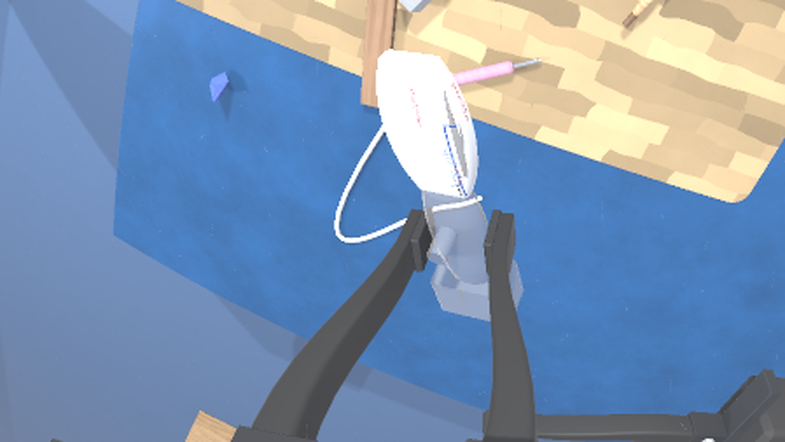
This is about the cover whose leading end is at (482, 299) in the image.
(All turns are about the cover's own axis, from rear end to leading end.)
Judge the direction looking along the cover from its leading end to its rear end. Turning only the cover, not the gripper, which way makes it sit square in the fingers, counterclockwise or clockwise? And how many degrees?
Clockwise, 13 degrees

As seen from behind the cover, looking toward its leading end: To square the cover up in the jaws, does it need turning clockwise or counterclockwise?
Counterclockwise

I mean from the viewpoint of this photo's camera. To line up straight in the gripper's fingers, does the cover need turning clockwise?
No

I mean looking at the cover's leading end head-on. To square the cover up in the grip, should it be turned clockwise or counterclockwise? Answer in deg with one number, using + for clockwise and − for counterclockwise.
13
